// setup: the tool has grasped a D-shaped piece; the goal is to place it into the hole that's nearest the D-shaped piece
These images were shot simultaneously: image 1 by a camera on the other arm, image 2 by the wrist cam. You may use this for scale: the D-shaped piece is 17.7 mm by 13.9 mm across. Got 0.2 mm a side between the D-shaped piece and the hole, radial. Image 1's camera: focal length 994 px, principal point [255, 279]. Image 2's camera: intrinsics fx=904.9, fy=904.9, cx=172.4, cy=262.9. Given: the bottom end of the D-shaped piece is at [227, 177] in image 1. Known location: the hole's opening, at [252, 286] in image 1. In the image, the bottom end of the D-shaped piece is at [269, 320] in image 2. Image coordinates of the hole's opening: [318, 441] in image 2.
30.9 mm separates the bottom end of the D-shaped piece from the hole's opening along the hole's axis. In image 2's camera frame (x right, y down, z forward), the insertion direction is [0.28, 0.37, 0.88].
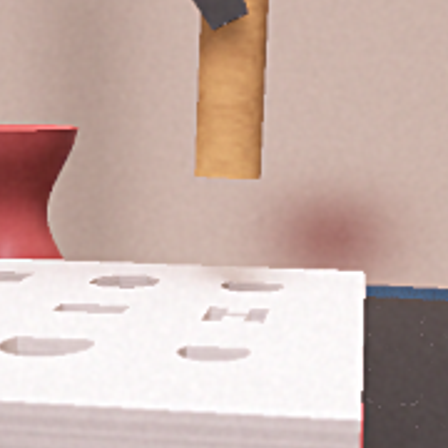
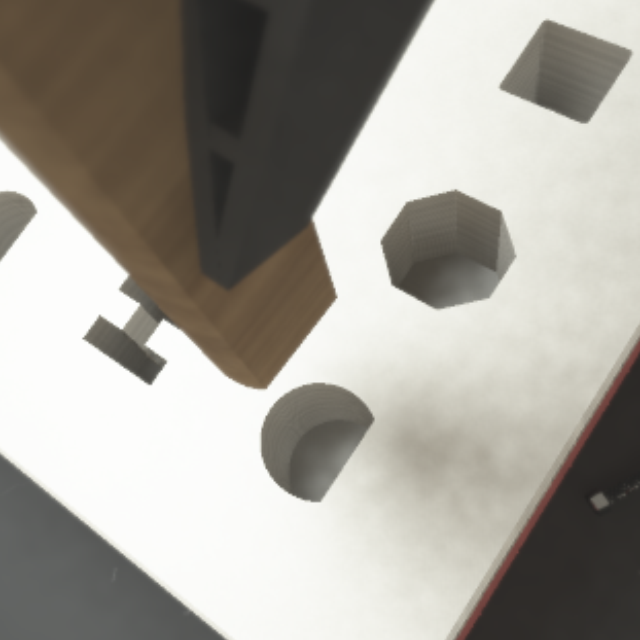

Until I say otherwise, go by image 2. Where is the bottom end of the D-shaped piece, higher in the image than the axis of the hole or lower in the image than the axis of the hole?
Higher
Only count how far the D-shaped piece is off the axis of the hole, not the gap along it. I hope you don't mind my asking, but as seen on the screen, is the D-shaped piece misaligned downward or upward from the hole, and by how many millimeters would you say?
Upward, 9 mm
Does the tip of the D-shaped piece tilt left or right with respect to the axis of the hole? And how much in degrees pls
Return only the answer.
2° left
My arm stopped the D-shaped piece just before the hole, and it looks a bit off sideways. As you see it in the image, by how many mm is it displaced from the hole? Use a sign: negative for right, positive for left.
+1 mm
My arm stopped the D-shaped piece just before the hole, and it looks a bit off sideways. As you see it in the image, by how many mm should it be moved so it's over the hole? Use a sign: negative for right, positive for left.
-1 mm
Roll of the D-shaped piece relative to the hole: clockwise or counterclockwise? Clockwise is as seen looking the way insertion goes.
Clockwise
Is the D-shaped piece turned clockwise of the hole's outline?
Yes.
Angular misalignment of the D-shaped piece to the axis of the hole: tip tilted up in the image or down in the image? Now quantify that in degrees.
3° up
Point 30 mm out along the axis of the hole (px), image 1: [254, 178]
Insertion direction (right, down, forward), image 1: [-0.02, 0.98, 0.19]
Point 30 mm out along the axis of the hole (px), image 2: [283, 392]
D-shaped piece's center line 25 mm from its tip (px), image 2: [229, 252]
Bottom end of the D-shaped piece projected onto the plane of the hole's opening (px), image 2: [307, 383]
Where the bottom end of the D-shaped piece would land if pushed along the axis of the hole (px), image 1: [226, 289]
